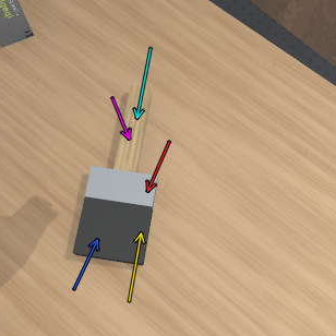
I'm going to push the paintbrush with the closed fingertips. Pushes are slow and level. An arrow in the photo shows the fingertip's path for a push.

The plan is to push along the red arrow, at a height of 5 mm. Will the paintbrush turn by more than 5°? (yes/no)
yes
